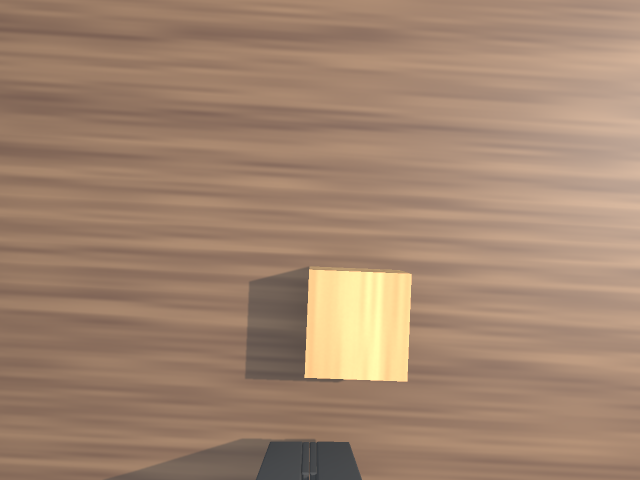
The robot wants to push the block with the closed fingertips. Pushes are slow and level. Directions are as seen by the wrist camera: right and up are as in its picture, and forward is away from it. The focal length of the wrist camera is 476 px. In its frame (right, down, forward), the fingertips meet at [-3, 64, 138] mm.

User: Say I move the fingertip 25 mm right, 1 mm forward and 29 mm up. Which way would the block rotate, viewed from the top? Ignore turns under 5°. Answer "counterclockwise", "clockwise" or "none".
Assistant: counterclockwise

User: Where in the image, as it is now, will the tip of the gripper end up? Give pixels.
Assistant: [395, 358]
